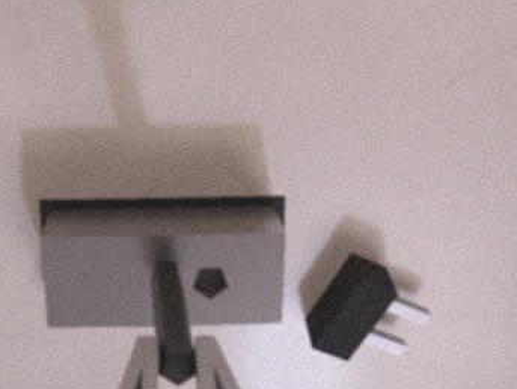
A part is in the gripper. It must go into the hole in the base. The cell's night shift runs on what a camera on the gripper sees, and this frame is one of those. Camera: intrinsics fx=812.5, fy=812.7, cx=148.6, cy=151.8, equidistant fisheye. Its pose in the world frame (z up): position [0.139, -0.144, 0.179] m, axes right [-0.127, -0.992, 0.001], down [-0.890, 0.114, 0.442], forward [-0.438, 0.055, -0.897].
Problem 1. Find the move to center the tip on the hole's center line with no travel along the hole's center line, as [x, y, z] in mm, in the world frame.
[-4.2, -10.1, 0.6]

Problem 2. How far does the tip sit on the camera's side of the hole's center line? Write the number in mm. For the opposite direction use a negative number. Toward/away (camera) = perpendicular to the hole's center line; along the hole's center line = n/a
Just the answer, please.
4.1

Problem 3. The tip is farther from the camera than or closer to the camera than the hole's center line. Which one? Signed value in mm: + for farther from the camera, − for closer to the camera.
-4.1

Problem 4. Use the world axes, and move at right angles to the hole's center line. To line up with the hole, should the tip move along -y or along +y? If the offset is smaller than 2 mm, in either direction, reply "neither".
-y

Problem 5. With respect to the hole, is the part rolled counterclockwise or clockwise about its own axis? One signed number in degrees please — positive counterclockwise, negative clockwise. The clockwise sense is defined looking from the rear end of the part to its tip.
-1

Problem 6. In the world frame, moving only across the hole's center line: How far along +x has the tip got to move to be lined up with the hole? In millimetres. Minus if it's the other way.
-4.2

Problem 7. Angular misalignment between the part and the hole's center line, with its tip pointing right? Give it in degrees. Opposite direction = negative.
-2

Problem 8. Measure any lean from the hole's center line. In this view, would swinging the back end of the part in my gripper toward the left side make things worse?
No

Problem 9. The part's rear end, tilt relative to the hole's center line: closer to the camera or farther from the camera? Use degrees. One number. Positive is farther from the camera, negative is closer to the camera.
1

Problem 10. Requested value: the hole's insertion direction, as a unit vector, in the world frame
[-0.20, 0.02, -0.98]

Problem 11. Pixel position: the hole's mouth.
(210, 282)

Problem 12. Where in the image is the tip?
(165, 272)

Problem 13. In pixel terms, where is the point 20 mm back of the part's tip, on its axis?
(170, 311)

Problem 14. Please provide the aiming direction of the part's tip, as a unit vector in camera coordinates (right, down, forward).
[-0.03, -0.27, 0.96]

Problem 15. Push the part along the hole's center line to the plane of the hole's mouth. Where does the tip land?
(165, 270)
